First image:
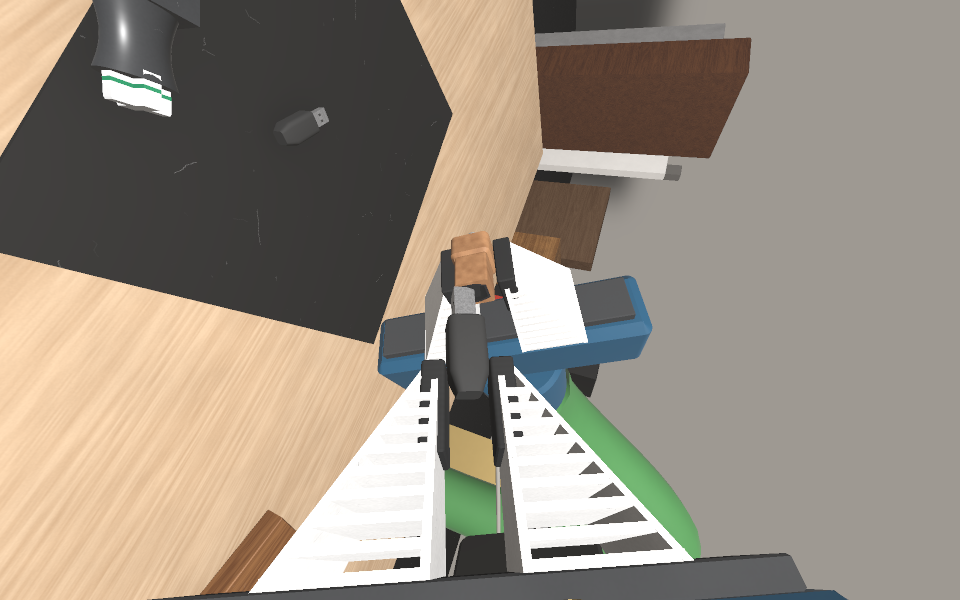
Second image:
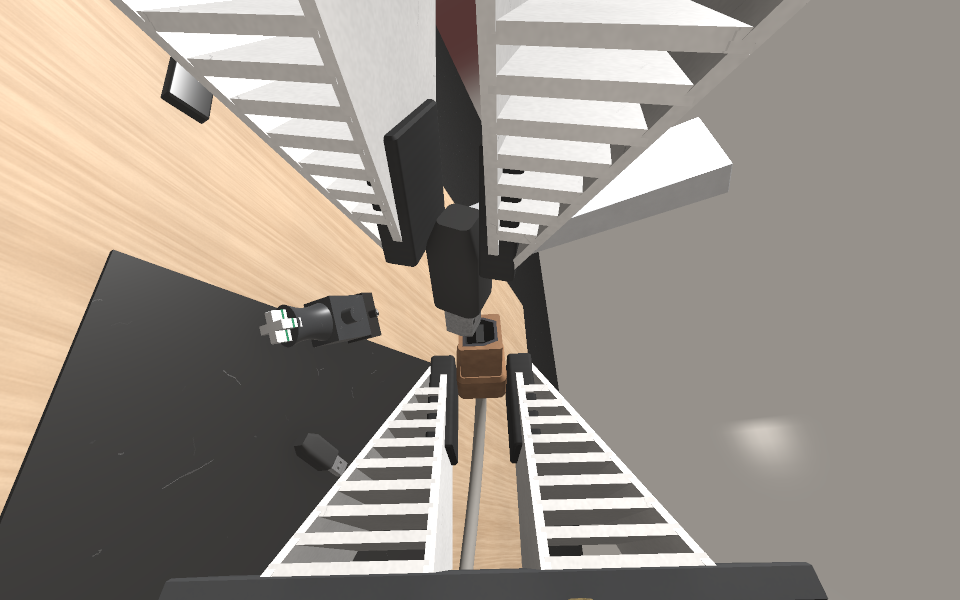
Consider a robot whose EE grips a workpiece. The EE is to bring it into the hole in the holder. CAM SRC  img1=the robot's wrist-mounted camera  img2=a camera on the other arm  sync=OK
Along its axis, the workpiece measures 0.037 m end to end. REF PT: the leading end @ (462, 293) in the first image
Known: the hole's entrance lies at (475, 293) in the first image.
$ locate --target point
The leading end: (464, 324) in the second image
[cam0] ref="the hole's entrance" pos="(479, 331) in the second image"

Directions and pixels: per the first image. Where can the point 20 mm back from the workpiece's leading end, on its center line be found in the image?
(465, 344)
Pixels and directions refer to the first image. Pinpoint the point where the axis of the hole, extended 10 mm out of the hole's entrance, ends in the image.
(476, 316)
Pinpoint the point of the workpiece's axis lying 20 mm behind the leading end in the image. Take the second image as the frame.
(462, 275)
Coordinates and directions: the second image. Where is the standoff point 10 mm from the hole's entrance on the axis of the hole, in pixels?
(479, 306)
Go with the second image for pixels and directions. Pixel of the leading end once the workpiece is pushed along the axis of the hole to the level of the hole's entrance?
(464, 326)
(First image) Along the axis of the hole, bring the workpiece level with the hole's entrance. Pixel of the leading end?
(462, 291)
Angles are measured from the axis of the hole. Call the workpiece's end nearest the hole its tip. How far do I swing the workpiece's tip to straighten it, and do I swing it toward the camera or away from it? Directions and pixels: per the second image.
5°, toward the camera
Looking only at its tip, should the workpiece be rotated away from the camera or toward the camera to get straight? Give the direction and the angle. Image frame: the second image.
Toward the camera, 5°
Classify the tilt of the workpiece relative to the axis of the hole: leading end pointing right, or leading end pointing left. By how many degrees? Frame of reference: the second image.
1 degree left
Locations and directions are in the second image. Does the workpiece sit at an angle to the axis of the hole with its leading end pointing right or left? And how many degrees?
1 degree left
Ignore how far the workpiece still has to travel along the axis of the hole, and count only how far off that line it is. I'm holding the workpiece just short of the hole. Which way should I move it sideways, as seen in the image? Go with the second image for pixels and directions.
Right.
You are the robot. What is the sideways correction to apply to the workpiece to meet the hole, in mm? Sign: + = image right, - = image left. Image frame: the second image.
+4 mm
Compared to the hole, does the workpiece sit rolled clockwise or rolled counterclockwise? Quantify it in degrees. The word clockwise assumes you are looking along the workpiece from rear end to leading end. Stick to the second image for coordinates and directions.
26 degrees clockwise
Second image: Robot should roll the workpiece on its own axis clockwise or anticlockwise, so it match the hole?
anticlockwise
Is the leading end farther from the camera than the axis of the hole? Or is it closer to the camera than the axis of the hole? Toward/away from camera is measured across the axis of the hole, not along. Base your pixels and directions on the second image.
farther
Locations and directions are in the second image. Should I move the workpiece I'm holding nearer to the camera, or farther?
I should move it nearer.
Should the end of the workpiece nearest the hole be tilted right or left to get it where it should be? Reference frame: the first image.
right
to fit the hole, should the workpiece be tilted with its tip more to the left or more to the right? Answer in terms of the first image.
right
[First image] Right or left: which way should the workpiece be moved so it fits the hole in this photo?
right
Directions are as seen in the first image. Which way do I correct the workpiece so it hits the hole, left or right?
right
